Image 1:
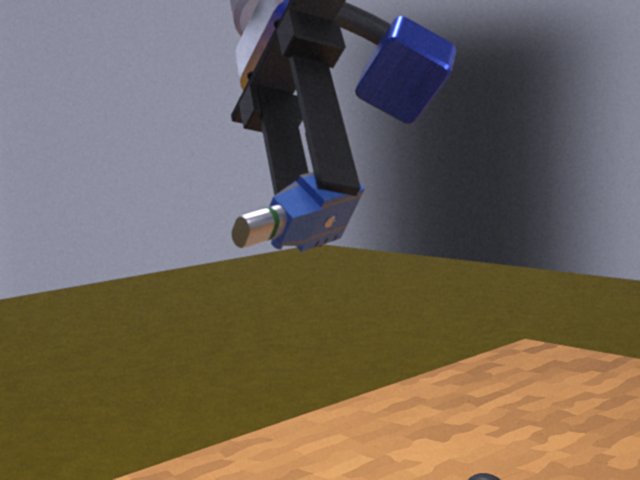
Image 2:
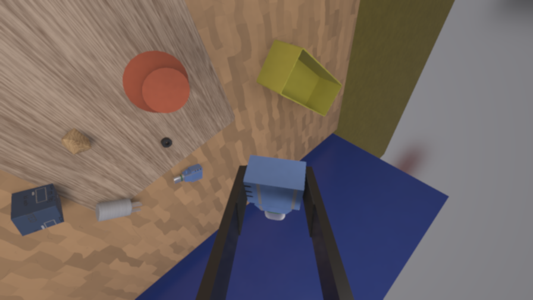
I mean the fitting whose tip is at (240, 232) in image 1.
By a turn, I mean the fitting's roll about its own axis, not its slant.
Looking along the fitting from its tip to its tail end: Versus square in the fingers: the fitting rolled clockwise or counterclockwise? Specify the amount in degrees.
Counterclockwise, 8°
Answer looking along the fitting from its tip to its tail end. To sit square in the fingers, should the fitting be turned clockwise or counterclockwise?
Clockwise
